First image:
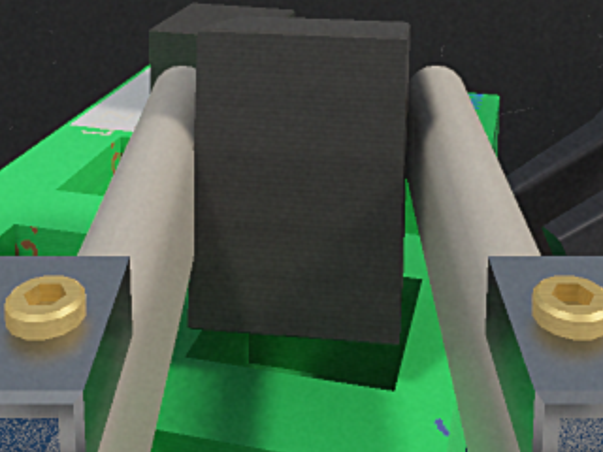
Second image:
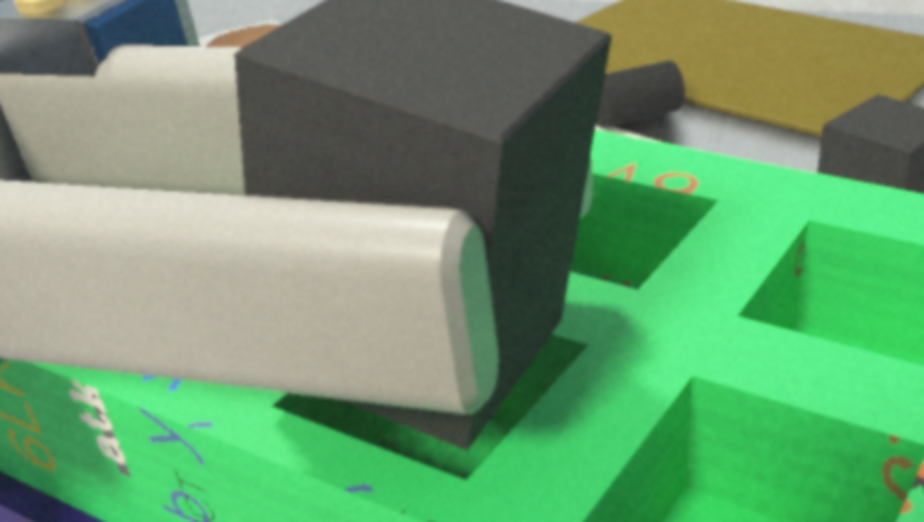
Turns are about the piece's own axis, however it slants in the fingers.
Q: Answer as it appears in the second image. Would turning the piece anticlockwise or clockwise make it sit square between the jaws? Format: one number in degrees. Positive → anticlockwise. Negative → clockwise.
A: 7
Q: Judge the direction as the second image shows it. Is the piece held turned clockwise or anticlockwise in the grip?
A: clockwise
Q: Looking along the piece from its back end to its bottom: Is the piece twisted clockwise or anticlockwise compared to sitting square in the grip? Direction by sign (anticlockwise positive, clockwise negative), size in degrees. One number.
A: -7
